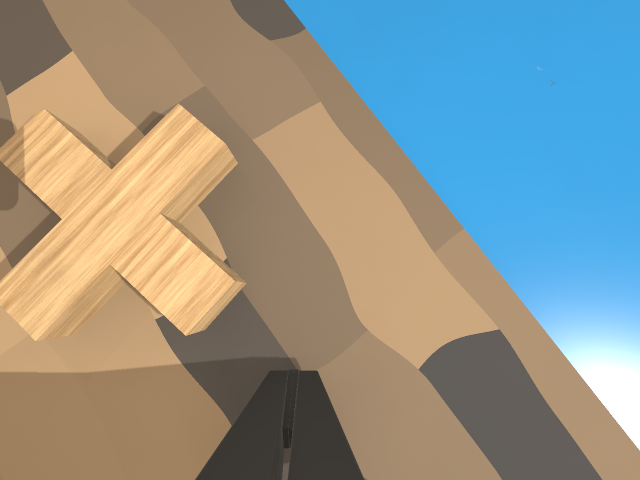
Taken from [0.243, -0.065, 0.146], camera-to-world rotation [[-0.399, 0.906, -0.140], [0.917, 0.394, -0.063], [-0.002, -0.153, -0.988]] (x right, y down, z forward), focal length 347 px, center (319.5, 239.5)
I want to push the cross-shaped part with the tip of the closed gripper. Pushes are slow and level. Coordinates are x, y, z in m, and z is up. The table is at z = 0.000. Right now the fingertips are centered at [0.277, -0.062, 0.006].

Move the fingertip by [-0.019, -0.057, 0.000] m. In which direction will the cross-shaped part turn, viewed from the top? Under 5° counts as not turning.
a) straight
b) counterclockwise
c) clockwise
a
